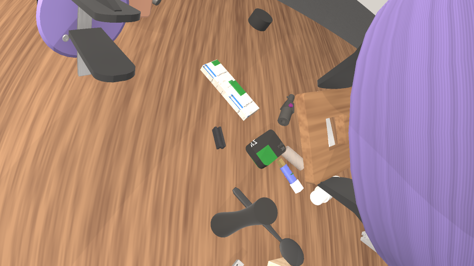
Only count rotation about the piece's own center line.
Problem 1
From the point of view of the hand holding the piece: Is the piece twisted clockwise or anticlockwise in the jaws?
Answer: Anticlockwise

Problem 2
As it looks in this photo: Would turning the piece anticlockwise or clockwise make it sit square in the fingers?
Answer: Clockwise

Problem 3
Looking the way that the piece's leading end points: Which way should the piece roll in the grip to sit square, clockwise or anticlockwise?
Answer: Clockwise
